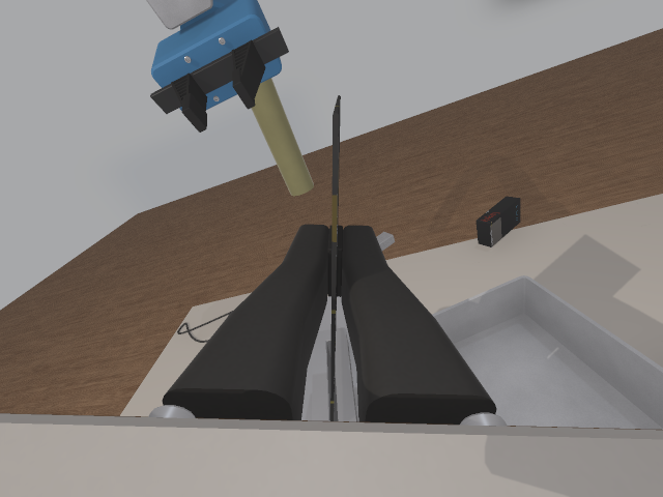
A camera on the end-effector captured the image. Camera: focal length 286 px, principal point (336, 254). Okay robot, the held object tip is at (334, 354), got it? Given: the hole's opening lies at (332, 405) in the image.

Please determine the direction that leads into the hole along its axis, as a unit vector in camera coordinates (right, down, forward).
[0.15, 0.83, 0.53]
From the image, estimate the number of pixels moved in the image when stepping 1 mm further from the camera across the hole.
2.9
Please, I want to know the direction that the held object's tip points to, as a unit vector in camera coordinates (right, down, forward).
[-0.02, 0.85, 0.52]
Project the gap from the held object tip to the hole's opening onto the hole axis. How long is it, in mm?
2.2 mm
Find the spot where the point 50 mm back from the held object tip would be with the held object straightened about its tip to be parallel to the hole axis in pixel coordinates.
(307, 243)
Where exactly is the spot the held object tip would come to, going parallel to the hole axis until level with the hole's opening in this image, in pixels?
(335, 357)
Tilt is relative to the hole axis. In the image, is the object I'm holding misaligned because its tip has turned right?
No
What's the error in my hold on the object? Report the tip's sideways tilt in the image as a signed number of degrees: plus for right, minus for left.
-10°
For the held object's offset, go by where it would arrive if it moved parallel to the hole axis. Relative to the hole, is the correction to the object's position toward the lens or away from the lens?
Toward the lens
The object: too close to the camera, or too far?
Too far
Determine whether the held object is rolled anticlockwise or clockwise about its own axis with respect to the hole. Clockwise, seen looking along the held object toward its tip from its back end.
Clockwise
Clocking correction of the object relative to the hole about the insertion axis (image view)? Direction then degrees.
CCW 4 deg
